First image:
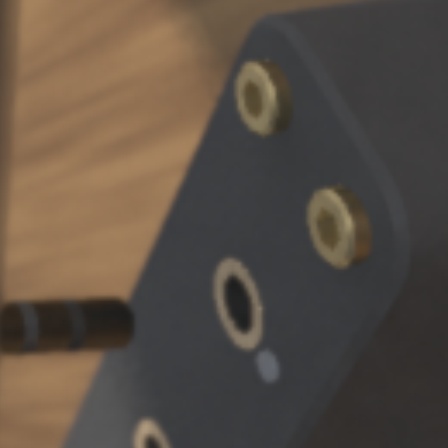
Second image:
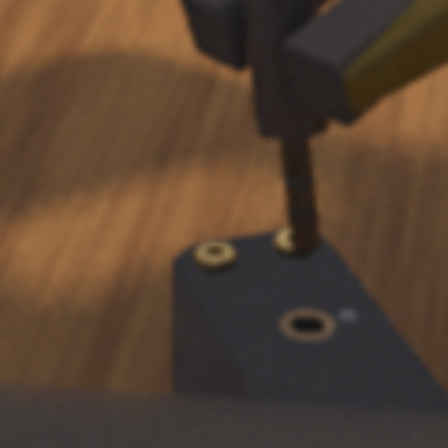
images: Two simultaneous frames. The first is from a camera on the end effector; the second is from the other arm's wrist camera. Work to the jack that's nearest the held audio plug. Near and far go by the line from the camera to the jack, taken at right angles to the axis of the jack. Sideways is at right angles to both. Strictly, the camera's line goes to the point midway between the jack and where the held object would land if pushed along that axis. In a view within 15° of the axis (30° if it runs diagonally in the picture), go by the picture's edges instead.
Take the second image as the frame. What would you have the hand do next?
Swing the held audio plug's tail end 6° right and 9° closer to the camera, pivoting on its tip. Move the held audio plug 0.8 mm closer to the camera. Then slide it straight in.
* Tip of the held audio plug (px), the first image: [125, 322]
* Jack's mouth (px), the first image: [238, 303]
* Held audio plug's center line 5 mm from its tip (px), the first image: [61, 325]
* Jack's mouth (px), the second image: [307, 325]
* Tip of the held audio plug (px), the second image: [306, 249]
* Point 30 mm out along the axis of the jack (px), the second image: [309, 81]
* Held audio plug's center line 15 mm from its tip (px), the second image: [292, 119]
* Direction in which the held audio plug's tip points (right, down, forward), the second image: [0.11, 0.99, 0.10]
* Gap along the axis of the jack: 9.1 mm
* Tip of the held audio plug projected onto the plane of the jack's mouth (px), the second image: [305, 321]
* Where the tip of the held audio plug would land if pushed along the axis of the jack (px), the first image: [242, 298]
